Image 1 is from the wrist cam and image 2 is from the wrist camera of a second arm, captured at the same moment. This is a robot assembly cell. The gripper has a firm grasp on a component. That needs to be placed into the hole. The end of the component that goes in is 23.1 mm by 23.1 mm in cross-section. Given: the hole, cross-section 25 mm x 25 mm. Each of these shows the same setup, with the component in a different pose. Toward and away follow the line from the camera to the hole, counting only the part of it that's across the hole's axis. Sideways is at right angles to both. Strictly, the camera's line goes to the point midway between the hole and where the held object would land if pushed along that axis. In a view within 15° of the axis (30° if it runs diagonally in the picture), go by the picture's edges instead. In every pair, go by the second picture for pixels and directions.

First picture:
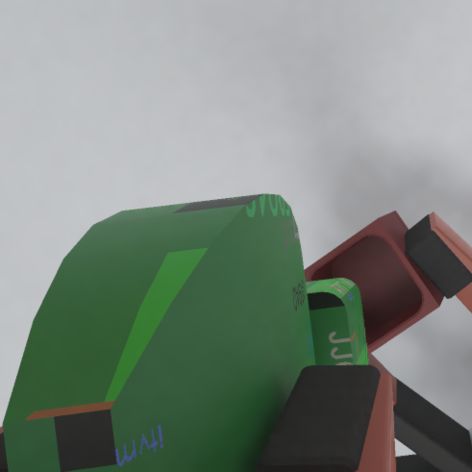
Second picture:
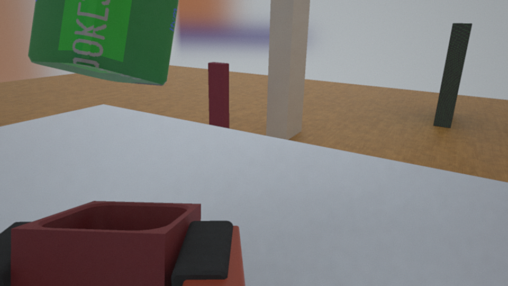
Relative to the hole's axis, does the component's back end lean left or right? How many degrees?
Right, 7°

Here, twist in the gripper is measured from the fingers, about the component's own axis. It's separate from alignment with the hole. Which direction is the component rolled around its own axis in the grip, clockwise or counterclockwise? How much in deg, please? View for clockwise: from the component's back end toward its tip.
Counterclockwise, 6°
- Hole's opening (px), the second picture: [122, 214]
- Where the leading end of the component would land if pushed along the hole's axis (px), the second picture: [98, 212]

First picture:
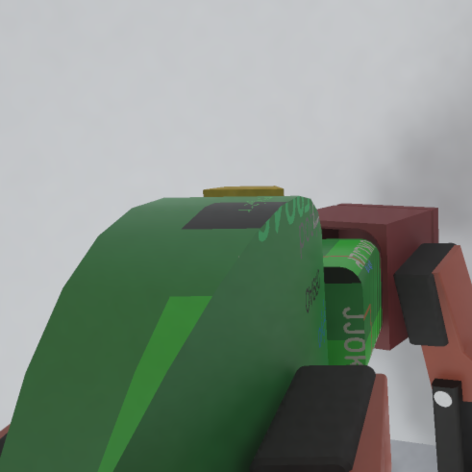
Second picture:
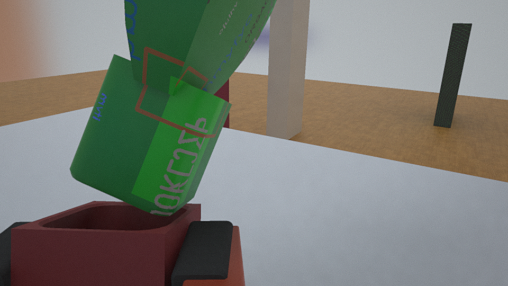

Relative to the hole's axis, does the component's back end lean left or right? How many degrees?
Right, 19°

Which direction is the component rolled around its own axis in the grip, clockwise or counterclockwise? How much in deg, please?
0°
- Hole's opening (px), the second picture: [122, 214]
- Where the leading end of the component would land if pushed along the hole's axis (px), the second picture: [136, 214]

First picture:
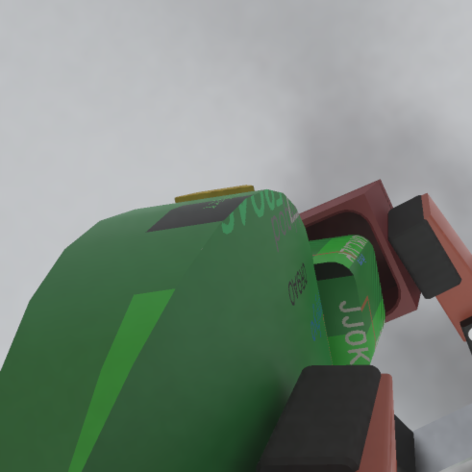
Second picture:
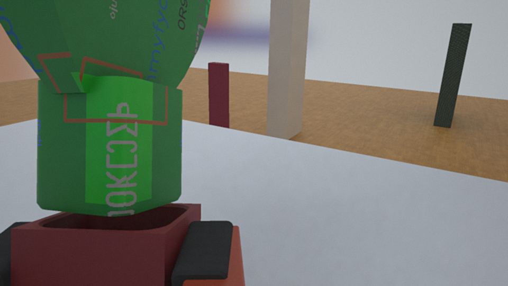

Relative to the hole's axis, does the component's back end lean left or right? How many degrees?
0°

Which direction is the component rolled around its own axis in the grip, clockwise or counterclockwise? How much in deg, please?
Counterclockwise, 8°
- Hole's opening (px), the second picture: [122, 214]
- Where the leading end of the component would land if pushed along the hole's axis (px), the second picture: [114, 215]
